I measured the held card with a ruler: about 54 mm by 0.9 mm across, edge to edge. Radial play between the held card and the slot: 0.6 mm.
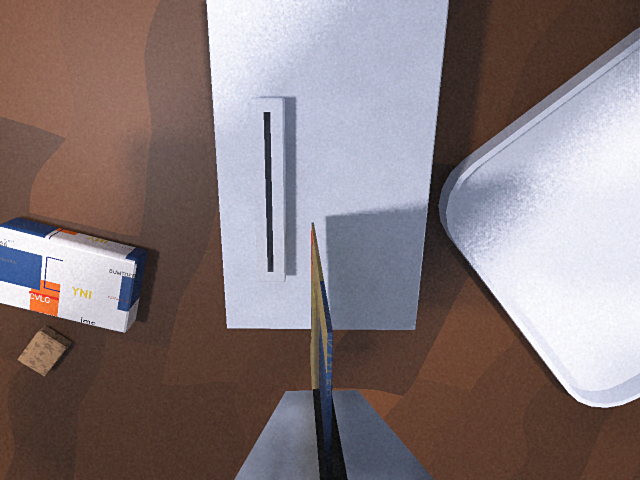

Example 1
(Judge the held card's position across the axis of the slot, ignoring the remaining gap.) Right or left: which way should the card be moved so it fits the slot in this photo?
left
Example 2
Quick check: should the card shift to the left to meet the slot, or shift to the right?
It should shift to the left.
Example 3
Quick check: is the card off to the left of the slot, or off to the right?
It's off to the right.
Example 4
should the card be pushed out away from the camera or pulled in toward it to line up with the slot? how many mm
pulled in toward the camera, 33.4 mm
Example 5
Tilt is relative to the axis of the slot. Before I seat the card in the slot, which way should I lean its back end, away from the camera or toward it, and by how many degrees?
Away from the camera, by 6 degrees.
